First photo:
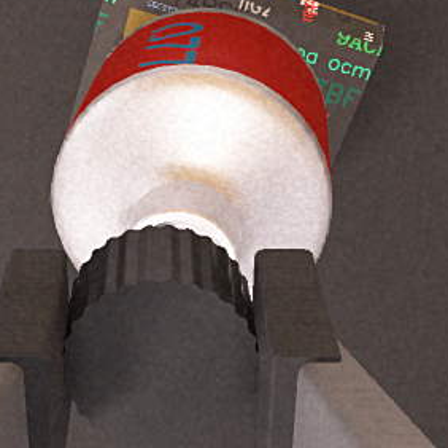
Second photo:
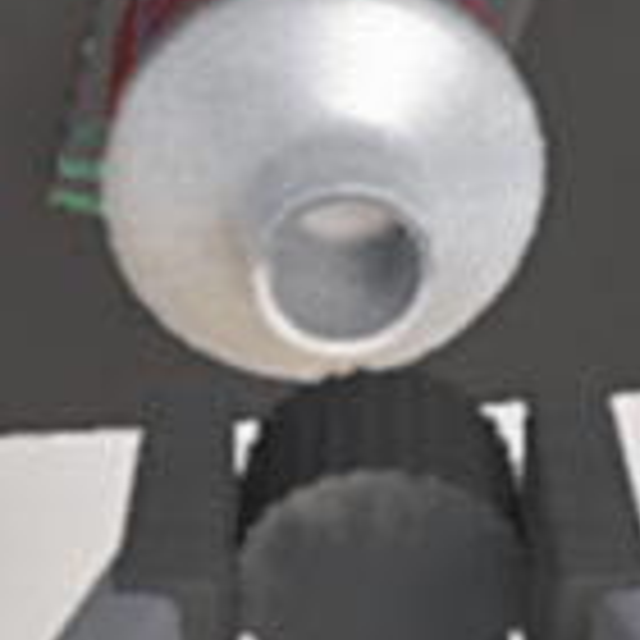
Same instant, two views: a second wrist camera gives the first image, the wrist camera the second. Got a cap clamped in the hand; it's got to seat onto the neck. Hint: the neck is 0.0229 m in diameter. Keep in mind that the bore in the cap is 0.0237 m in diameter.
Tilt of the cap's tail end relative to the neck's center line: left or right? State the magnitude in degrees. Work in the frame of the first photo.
right, 6 degrees

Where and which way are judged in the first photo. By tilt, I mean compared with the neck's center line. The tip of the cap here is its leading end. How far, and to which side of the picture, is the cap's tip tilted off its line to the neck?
6° to the left

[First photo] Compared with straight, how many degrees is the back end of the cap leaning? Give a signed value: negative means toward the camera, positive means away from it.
-2°

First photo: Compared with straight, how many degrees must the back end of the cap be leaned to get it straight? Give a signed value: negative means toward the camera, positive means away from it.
+2°

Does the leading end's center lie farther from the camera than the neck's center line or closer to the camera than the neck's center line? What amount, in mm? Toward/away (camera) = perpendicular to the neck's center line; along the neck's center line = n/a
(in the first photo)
closer, 8.6 mm
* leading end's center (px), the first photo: (160, 307)
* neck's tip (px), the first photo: (178, 265)
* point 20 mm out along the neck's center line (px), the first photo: (167, 318)
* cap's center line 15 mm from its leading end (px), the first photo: (160, 355)
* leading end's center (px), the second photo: (378, 482)
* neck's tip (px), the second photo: (345, 274)
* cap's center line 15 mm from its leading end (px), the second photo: (381, 570)
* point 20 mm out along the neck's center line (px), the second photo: (365, 358)
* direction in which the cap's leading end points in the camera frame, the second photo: [-0.08, -0.43, 0.90]
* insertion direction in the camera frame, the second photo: [-0.19, -0.40, 0.89]
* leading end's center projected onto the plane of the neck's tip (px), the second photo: (346, 338)
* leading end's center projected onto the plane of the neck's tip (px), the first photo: (178, 223)

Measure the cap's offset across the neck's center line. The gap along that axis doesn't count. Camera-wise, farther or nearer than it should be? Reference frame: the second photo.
Farther

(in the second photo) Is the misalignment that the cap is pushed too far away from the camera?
Yes
